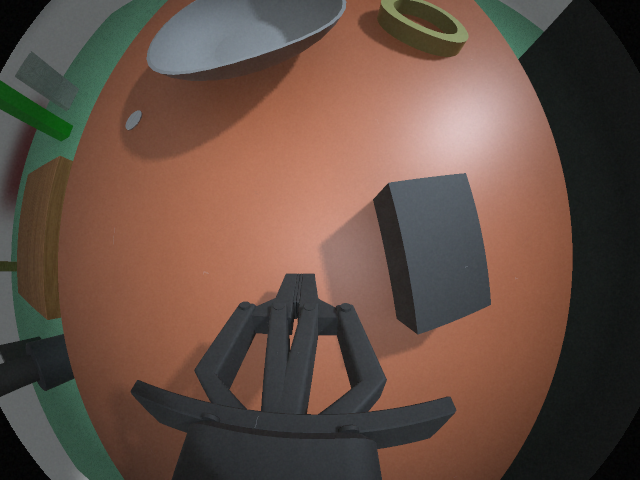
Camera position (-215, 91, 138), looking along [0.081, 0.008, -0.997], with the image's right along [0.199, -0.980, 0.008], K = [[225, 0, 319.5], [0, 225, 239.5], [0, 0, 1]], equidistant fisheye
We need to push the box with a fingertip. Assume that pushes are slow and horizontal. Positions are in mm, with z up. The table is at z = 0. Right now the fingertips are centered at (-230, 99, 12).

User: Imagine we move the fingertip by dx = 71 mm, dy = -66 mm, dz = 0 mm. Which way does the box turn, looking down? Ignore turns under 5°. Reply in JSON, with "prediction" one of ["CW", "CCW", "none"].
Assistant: {"prediction": "CW"}

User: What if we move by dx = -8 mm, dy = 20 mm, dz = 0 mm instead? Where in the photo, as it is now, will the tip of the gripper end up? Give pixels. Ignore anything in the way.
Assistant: (264, 288)

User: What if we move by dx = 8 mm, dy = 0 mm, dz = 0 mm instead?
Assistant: (303, 268)

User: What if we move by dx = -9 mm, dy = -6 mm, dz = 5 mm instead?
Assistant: (307, 301)

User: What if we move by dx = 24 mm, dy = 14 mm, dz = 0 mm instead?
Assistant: (285, 235)

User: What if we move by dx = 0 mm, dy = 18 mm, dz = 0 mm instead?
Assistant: (269, 274)

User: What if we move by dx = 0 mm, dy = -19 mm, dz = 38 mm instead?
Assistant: (340, 301)
